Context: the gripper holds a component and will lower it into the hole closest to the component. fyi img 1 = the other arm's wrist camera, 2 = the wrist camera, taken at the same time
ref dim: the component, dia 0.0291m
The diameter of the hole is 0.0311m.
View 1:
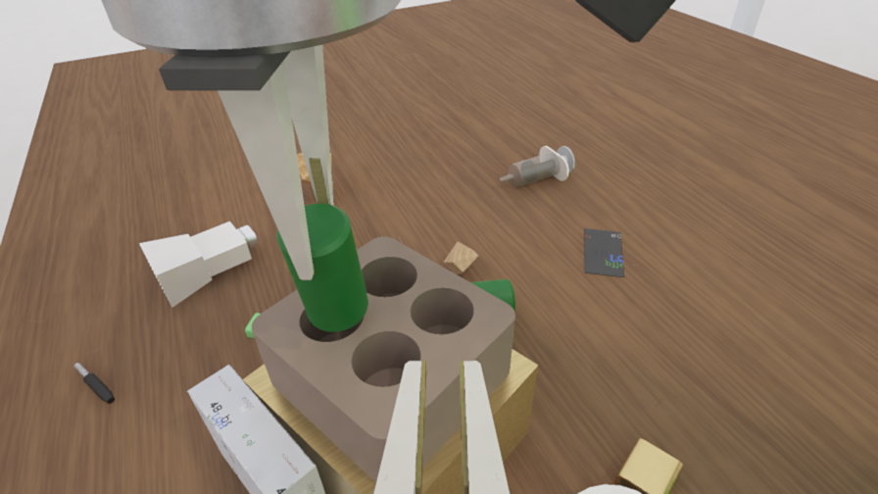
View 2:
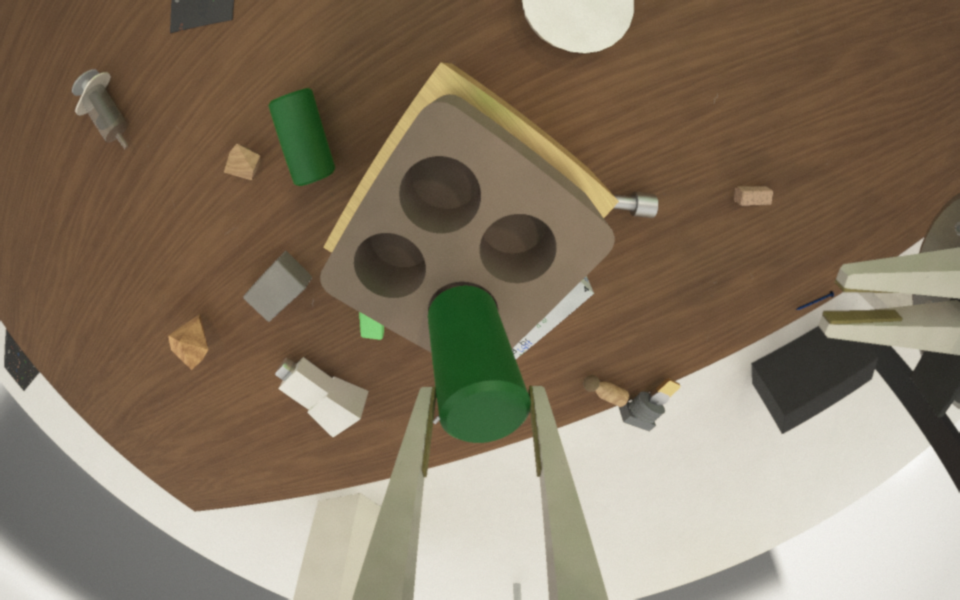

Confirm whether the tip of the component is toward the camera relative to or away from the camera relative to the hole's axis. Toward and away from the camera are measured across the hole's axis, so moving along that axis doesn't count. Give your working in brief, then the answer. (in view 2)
View 2: tip at [461, 313], hole at [463, 312]
View 1: tip at [338, 307], hole at [331, 317]
Let g be the gap along the axis, d the offset away from view 2's camera, and s the offset to the right in view 2
s ≈ -0.5 mm
In view 2 it looks 0.5 mm out along the axis: 0.58 g + 0.82 d = 0.5
In view 1 it looks 4.0 mm across the axis (right is positive): -0.88 d - 0.47 s = 4.0
Solving: g = 6.9 mm, d = -4.3 mm
So: Toward
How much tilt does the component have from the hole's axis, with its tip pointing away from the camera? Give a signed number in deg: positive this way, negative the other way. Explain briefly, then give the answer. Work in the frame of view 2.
If it were straight, the component would be seen about 36° from end-on
It's seen about 35° from end-on
Its back end leans 36 - 35 = 1° toward the camera, so its tip points away from the camera
So: 1
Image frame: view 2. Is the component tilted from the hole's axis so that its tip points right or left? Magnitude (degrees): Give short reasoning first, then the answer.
Tip at [461, 313]
50 mm back along its center line: [482, 400]
If it were straight, that would be at [454, 403]
The difference has a component of 27.4 px right
At about 3.11 px/mm, that's 27.4 / 3.11 = 8.8 mm
Its back end leans asin(8.8 / 50) = 10° that way, so its tip points left
So: Left, 10 deg
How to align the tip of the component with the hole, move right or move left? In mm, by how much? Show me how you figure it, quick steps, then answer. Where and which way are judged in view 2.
Tip at [461, 313], hole at [463, 312]
Gap along the axis ≈ 6.8 mm
Pushed straight in, it lands at [462, 304]
Its miss has a component of 1.2 px left
Scale that way ≈ 2.29 px/mm
Offset = 1.2 / 2.29 = 0.5 mm
So: Right, 0.5 mm
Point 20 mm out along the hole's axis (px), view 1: [325, 287]
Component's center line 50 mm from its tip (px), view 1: [316, 239]
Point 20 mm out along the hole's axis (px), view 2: [461, 340]
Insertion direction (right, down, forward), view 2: [0.01, -0.55, 0.83]
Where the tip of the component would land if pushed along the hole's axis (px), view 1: [340, 317]
